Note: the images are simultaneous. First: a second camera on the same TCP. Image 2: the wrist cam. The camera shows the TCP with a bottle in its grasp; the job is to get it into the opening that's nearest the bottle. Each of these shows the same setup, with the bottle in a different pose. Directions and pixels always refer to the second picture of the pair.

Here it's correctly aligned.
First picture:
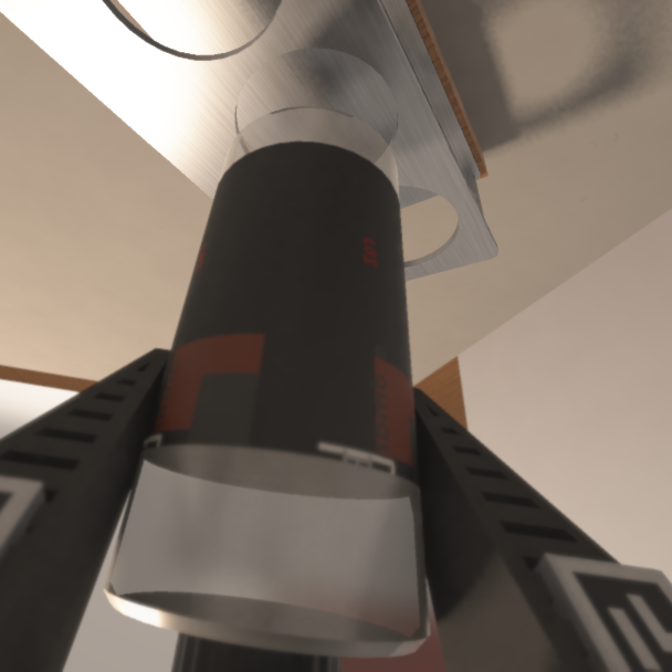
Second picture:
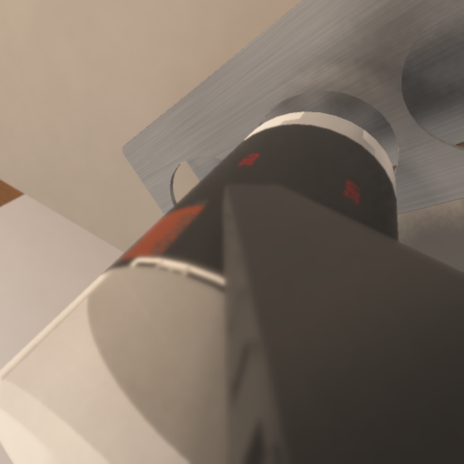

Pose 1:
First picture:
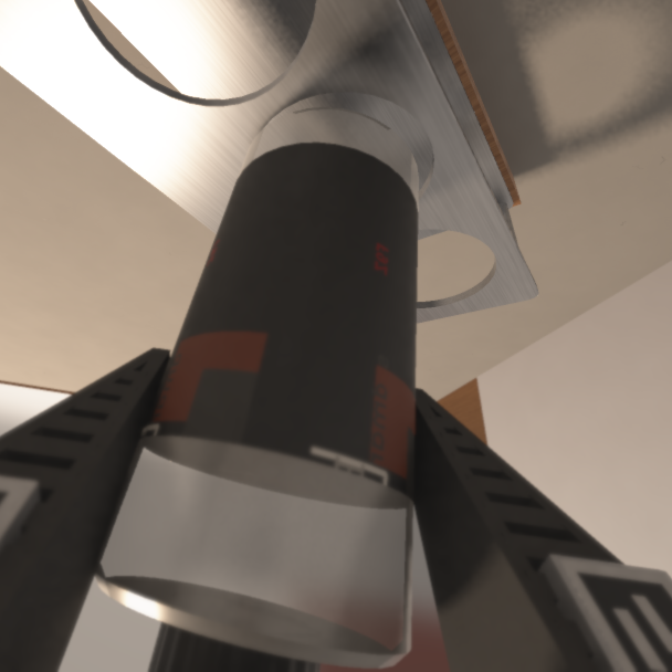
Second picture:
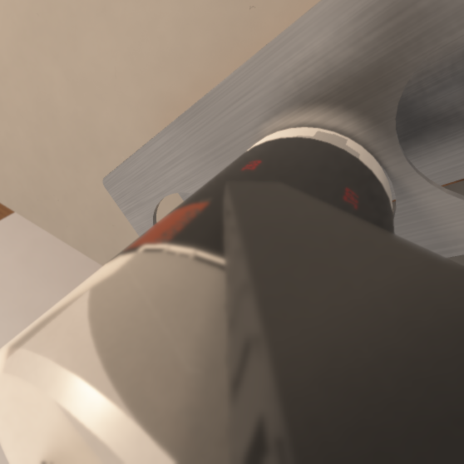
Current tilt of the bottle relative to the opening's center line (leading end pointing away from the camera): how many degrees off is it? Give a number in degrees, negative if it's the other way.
5
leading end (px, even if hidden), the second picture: (304, 195)
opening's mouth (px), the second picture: (305, 199)
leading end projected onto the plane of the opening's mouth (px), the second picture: (305, 192)
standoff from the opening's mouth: 2.9 mm
